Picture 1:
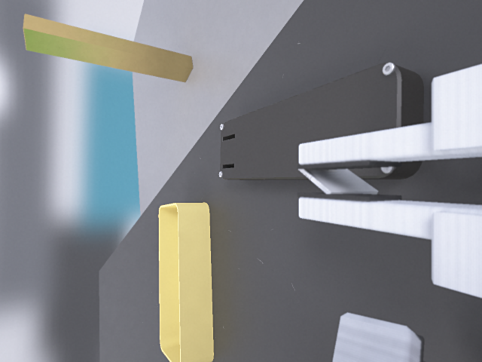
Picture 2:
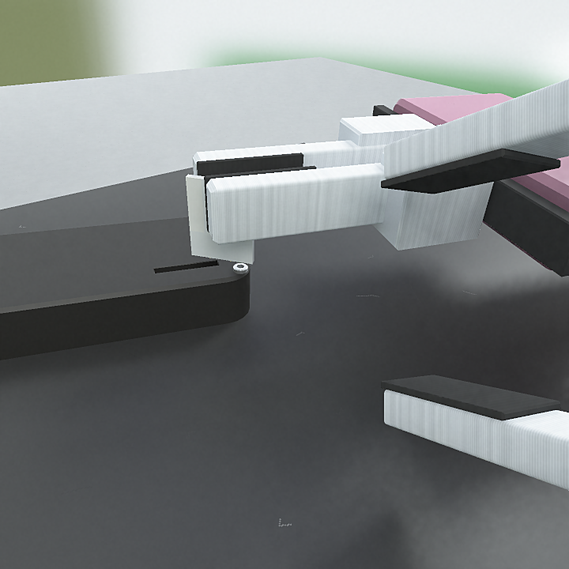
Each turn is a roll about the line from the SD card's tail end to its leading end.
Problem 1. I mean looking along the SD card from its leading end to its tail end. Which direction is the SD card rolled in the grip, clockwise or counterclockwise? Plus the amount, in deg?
31° counterclockwise

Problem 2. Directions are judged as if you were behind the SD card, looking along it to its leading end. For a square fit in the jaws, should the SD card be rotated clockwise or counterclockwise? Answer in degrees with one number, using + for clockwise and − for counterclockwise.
-31

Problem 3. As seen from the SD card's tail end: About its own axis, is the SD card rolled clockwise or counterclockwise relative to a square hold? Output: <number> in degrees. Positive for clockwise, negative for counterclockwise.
31

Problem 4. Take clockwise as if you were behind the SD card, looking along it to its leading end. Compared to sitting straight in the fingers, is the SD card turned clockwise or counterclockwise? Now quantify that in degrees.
31° clockwise
